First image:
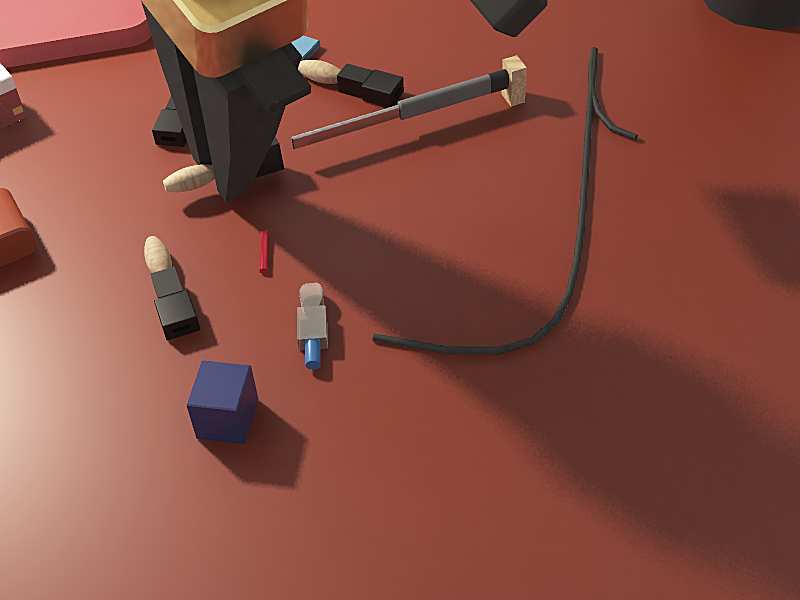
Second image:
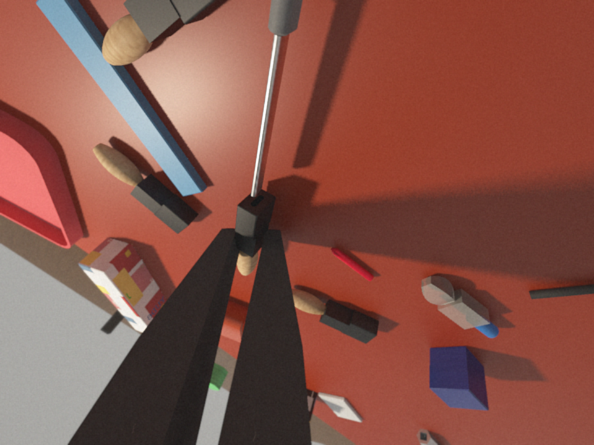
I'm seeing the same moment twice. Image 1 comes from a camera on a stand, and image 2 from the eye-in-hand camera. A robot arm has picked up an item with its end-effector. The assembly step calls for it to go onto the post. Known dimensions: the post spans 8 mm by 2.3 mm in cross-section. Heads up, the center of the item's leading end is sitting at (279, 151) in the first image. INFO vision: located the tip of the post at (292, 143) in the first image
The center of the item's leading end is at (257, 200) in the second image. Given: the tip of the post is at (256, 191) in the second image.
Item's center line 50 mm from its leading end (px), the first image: (186, 179)
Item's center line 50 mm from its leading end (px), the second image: (247, 261)
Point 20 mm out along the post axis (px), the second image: (251, 222)
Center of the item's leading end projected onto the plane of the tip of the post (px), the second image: (259, 188)
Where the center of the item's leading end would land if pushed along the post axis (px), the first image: (292, 147)
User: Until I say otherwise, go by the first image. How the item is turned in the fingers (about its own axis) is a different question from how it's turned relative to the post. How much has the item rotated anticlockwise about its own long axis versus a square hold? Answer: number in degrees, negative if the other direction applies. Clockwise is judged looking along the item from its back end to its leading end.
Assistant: 26
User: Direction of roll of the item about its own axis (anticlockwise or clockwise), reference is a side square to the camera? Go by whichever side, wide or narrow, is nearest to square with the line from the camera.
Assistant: Clockwise
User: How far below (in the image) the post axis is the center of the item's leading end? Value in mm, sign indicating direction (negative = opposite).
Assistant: 2.1
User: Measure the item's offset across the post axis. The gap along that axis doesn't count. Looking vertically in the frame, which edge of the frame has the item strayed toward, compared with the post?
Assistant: The bottom edge
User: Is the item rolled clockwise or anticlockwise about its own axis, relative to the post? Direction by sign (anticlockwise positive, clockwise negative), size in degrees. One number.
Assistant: 9
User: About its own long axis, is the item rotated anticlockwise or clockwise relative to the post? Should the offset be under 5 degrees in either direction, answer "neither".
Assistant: Anticlockwise
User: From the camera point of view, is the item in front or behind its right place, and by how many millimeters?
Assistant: Behind, 1.5 mm
